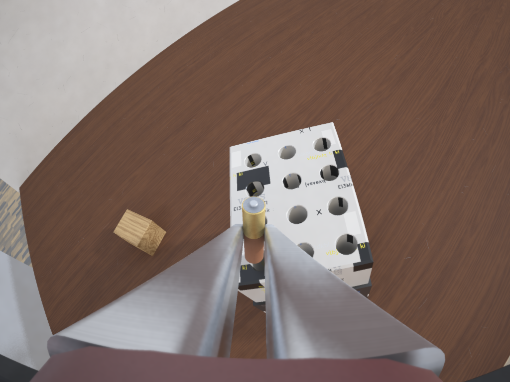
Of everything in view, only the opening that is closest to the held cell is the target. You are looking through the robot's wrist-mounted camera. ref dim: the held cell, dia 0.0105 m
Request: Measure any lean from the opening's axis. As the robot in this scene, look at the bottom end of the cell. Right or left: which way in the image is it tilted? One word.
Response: left
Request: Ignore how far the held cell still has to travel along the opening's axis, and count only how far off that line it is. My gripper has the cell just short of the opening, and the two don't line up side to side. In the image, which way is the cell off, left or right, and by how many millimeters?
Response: Left, 2 mm
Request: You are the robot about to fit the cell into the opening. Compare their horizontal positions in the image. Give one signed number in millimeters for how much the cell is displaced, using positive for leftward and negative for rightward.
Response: +2 mm
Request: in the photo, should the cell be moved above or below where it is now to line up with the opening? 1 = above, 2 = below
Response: 2
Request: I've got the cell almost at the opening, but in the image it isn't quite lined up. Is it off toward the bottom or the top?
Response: top
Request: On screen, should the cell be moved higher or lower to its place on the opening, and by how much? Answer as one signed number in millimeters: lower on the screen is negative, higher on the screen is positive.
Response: -1 mm
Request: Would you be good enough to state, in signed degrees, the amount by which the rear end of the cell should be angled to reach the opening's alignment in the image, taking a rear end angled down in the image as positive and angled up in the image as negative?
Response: +10°
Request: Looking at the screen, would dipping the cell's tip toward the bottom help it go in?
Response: No
